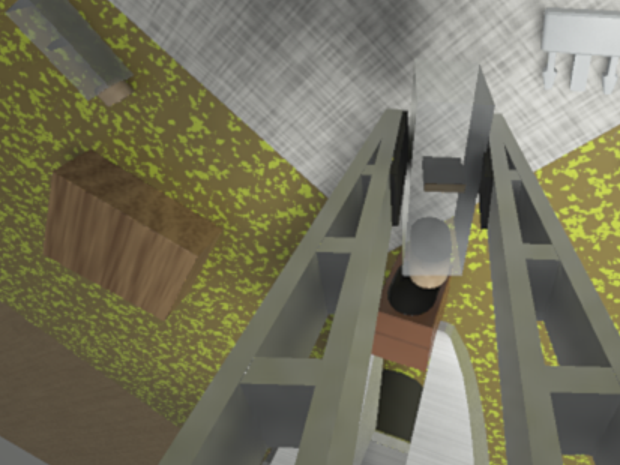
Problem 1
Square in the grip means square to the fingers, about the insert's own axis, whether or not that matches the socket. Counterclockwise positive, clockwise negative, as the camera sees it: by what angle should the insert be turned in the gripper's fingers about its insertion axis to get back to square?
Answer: -6.0°
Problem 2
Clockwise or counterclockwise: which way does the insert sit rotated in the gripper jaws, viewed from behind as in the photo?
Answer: Counterclockwise
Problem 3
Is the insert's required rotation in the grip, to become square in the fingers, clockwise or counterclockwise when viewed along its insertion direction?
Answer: Clockwise
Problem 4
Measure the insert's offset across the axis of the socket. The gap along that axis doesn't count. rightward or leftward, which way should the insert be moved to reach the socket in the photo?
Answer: leftward
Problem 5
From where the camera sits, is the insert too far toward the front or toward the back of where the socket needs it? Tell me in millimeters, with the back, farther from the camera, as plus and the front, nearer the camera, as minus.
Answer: +0.9 mm
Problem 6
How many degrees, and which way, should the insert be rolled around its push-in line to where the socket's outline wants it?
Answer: 20.0° clockwise.
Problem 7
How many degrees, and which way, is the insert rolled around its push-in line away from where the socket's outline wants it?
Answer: 20.0° counterclockwise.
